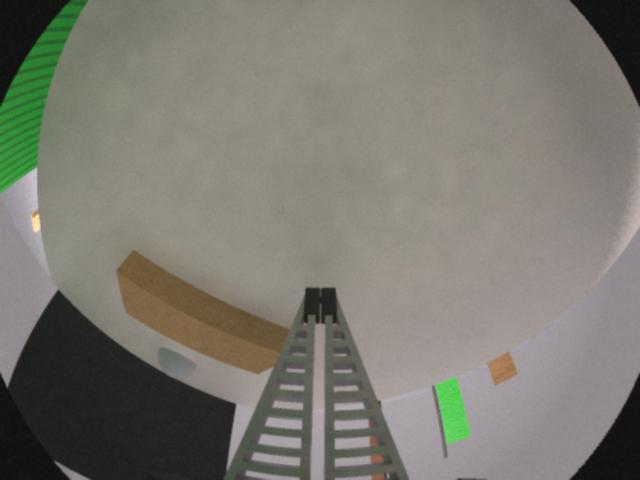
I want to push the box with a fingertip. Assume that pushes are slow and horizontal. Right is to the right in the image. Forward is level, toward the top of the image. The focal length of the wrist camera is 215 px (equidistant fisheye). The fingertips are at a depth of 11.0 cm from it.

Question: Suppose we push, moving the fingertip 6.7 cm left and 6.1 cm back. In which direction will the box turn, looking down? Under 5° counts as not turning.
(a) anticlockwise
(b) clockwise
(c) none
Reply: b

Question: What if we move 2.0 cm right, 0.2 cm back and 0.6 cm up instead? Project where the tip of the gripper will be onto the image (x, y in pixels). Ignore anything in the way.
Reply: [358, 303]

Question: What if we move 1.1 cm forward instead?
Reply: [320, 278]
